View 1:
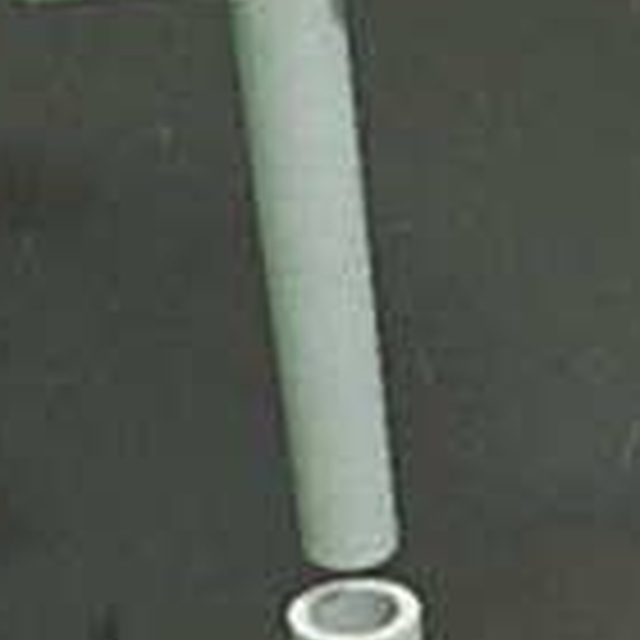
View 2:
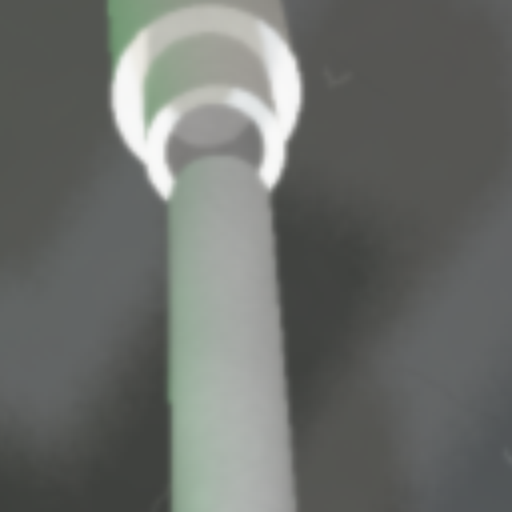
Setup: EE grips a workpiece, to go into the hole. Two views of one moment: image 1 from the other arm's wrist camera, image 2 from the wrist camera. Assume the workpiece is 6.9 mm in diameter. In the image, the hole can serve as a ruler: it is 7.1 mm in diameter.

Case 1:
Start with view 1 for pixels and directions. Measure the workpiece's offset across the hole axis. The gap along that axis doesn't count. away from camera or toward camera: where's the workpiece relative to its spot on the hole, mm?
toward camera, 1.0 mm
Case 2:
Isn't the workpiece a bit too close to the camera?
Yes
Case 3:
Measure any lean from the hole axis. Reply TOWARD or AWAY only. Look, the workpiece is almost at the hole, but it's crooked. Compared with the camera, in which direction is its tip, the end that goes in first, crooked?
AWAY
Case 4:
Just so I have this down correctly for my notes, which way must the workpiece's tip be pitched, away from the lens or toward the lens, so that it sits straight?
Toward
